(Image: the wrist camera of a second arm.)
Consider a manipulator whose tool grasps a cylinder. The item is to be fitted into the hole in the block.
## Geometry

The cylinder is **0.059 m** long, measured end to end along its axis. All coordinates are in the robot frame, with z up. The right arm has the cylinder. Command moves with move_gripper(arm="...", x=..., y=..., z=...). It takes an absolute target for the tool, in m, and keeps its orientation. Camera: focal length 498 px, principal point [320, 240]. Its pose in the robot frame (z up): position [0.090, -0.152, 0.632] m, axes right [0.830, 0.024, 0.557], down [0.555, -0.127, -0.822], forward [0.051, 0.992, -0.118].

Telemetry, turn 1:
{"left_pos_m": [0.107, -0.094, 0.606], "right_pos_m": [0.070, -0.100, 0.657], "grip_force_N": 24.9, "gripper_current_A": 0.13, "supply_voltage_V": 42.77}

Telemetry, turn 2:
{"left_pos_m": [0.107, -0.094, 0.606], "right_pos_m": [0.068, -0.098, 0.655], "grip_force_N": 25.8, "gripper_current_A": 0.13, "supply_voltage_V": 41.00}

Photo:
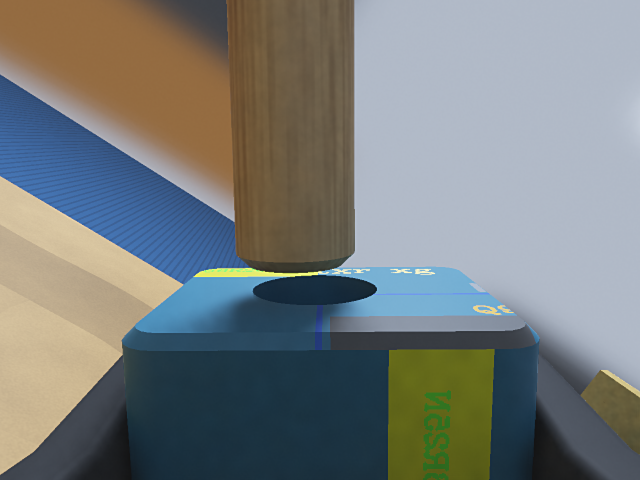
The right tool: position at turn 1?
[0.070, -0.100, 0.657]

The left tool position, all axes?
[0.107, -0.094, 0.606]

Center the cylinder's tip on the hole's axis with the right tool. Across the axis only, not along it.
move_gripper(arm="right", x=0.070, y=-0.095, z=0.656)
